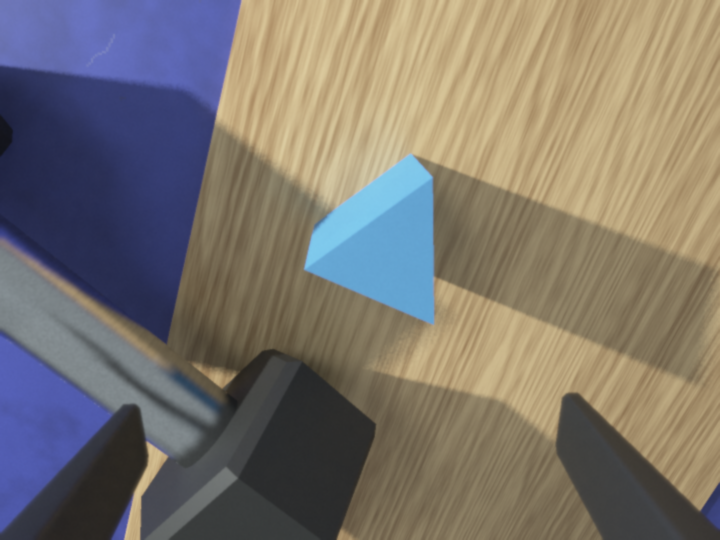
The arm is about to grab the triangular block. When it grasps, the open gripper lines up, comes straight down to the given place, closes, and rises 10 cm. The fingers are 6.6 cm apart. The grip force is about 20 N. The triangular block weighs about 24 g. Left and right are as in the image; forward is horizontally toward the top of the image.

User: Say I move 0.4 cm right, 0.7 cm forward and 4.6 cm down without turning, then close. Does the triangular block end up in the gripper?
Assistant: No
